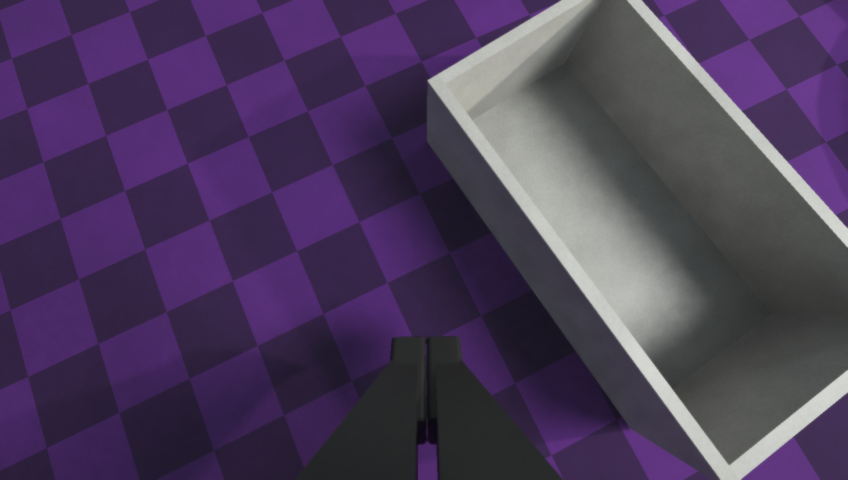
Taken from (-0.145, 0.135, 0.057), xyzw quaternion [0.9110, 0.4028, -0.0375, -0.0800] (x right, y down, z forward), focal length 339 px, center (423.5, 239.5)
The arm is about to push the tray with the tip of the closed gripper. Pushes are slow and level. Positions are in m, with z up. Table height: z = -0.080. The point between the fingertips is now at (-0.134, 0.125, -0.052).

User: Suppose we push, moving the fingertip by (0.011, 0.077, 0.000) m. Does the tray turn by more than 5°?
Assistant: No

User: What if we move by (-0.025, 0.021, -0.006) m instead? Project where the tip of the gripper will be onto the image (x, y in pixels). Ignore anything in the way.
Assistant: (422, 247)

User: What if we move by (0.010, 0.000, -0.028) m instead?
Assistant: (443, 360)

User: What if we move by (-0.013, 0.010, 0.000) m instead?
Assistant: (422, 296)

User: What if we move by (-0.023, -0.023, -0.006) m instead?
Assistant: (325, 341)
